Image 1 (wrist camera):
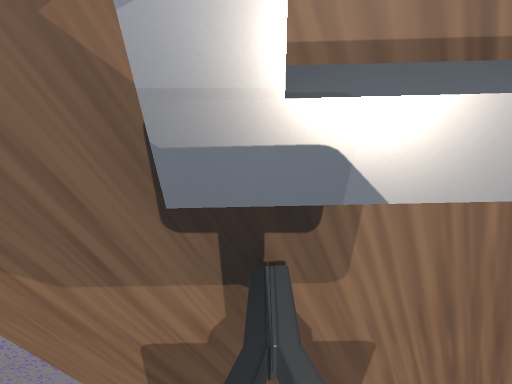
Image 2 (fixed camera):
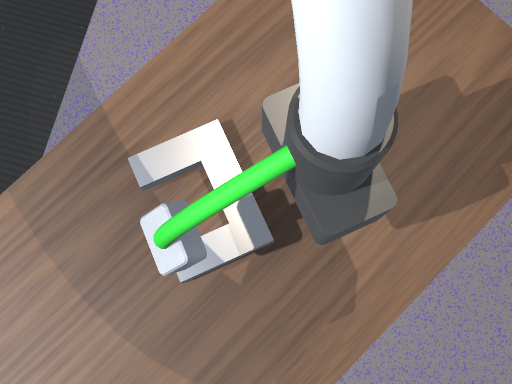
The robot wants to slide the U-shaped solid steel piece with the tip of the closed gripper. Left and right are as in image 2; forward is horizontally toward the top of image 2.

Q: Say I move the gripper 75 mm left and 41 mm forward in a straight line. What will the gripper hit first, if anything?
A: The U-shaped solid steel piece
